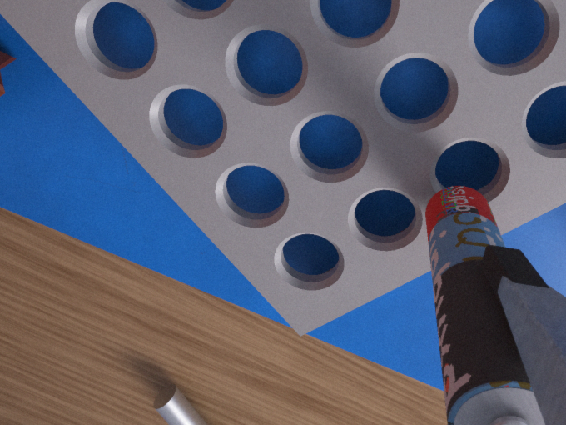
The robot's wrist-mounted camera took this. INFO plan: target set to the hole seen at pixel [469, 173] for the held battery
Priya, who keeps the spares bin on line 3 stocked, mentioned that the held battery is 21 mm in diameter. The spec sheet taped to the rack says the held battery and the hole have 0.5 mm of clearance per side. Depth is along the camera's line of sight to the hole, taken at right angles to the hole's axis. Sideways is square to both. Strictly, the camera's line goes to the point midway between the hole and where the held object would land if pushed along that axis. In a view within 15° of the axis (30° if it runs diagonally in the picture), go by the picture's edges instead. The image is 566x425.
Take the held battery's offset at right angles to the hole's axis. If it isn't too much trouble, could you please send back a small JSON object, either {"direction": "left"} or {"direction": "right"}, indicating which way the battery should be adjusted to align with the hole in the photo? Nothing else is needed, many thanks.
{"direction": "right"}
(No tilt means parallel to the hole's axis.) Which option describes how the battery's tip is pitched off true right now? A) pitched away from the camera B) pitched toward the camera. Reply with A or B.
A
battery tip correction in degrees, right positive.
-2
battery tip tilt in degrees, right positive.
2
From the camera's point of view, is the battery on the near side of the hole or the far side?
The far side.
